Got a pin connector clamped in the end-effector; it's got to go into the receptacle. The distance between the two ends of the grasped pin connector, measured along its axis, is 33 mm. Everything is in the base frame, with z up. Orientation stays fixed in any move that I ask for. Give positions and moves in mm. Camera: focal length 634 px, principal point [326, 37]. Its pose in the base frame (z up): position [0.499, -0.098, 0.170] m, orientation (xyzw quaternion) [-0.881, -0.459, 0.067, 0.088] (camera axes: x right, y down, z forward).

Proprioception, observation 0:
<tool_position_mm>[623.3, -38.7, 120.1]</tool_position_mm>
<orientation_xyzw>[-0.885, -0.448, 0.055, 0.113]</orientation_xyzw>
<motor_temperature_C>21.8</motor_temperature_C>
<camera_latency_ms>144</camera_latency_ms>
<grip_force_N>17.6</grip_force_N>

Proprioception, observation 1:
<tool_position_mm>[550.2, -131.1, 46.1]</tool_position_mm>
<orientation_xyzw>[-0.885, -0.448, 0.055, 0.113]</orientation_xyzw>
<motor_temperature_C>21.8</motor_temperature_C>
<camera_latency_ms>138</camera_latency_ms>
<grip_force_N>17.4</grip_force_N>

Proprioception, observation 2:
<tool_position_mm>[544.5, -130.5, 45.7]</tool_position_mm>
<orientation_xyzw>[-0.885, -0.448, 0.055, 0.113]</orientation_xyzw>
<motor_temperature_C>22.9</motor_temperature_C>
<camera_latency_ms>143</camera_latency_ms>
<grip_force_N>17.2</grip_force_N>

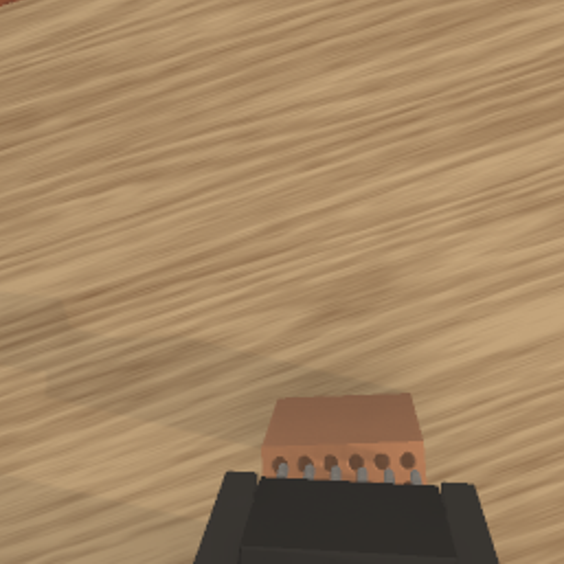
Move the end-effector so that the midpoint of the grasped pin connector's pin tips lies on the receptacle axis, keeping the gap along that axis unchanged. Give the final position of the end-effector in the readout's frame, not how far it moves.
[543.9, -131.3, 45.7]
